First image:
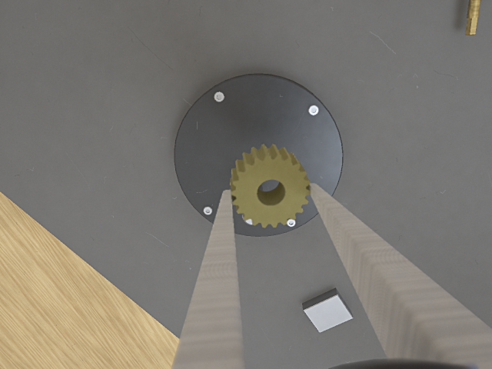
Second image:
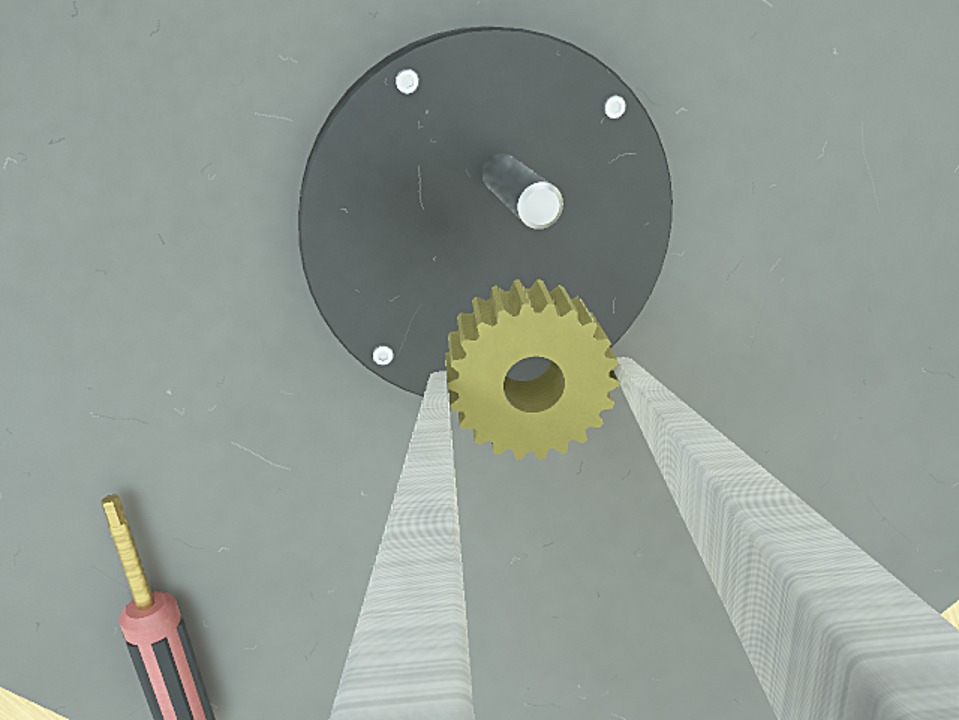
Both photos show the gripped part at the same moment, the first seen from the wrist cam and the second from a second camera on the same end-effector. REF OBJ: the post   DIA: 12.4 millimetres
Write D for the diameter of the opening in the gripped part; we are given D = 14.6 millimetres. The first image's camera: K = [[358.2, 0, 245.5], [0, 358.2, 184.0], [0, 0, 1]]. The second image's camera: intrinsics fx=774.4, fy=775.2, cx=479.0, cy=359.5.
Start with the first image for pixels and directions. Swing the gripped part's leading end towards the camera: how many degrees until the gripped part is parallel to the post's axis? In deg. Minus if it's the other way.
-1
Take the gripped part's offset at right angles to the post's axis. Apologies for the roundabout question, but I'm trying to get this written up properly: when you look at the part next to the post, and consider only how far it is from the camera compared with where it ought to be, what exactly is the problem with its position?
It's too close to the camera
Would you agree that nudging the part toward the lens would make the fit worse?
Yes
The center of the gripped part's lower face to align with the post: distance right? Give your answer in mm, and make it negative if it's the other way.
-7.3
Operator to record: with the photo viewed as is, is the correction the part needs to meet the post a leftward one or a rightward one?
Leftward
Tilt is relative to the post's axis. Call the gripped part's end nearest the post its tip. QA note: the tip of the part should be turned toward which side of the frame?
Right
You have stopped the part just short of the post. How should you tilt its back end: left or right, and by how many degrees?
Left, 7°
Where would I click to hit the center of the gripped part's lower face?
(266, 179)
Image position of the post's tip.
(252, 217)
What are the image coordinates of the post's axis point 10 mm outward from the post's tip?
(251, 225)
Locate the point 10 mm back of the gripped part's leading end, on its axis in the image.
(269, 186)
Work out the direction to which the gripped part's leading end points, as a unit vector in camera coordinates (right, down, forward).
[-0.07, -0.39, 0.92]
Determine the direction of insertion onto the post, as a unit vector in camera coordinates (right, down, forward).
[0.06, -0.37, 0.93]
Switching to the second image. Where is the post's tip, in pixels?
(542, 207)
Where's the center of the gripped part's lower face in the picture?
(524, 355)
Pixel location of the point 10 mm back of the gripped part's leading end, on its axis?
(529, 370)
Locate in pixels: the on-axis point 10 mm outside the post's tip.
(552, 216)
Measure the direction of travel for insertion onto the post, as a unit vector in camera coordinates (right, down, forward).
[-0.20, -0.40, 0.89]
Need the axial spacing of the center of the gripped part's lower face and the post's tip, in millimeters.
18.9
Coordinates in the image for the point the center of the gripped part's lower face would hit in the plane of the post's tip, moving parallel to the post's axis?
(507, 328)
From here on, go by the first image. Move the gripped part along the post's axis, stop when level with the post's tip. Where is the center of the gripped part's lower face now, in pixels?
(266, 168)
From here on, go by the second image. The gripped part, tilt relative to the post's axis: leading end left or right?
right
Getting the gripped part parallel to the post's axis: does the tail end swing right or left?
right
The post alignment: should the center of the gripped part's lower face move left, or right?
right
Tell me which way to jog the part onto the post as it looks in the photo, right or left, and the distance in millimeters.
Right, 8.8 millimeters
